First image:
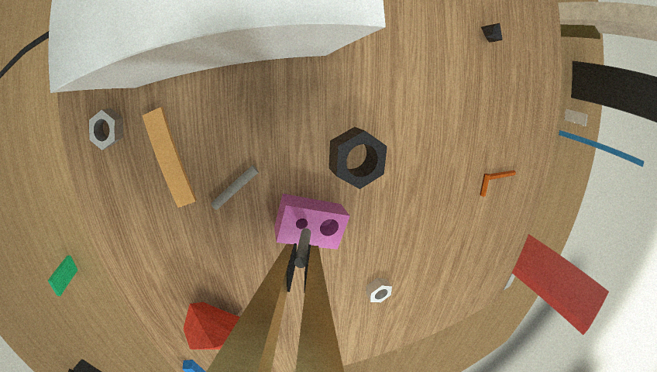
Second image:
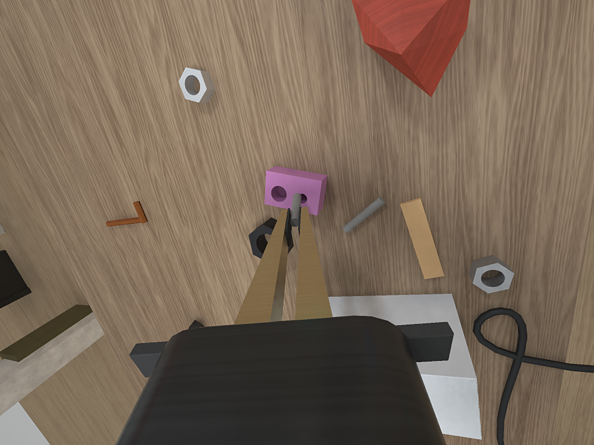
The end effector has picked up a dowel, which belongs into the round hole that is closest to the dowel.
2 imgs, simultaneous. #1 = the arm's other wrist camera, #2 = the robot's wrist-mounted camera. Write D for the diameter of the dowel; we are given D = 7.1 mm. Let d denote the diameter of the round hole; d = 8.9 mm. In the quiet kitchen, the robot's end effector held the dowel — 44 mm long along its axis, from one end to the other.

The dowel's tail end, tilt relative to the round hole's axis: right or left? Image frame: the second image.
Right

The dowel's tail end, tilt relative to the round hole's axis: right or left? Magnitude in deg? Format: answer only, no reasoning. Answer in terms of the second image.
17° right

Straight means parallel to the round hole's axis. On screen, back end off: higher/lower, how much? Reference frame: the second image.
Lower, 7°

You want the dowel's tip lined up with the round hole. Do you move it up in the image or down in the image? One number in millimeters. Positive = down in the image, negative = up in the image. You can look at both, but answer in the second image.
4

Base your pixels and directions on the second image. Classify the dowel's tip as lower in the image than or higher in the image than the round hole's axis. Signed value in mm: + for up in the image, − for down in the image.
4
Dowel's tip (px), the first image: (306, 232)
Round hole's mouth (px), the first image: (301, 223)
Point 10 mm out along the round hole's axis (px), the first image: (304, 230)
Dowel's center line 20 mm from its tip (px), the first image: (303, 244)
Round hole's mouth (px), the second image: (302, 198)
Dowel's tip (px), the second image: (297, 196)
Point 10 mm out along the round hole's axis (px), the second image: (298, 202)
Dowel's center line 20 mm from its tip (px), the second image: (296, 207)
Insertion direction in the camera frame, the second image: [0.32, -0.37, 0.87]
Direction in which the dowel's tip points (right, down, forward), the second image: [0.03, -0.50, 0.87]
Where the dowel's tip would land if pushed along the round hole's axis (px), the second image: (299, 194)
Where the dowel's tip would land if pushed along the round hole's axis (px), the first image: (304, 228)

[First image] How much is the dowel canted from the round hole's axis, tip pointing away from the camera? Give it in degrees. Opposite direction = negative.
14

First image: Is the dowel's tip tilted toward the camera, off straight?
No.

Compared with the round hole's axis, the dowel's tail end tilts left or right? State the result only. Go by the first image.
Left
